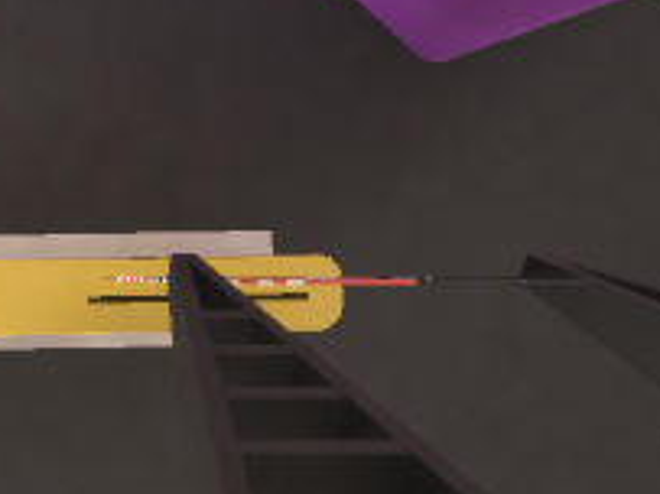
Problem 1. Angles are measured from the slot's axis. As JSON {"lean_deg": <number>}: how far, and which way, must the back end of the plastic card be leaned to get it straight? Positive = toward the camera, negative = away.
{"lean_deg": -3}
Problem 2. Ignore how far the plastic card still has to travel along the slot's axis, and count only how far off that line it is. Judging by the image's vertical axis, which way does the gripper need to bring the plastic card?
Down
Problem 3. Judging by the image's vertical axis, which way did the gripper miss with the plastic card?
Up
